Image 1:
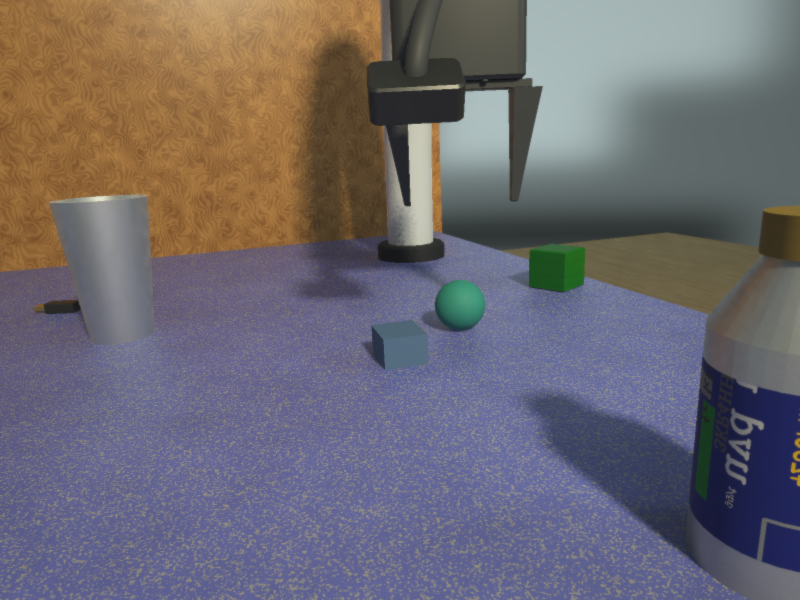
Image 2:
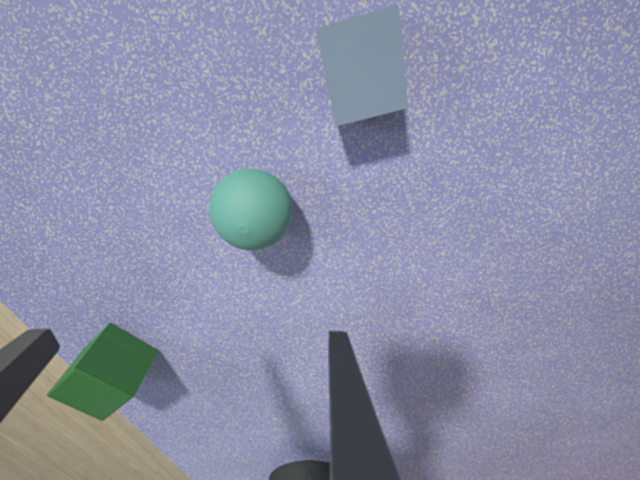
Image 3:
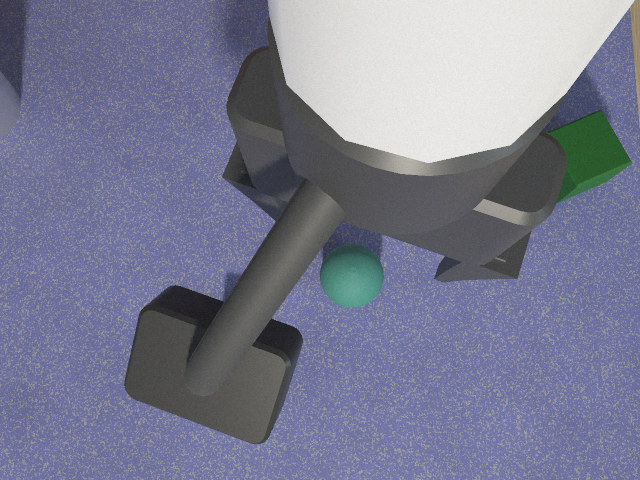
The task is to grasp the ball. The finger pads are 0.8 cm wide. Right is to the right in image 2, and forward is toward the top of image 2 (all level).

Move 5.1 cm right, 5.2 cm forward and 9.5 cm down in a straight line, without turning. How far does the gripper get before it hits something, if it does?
All the way
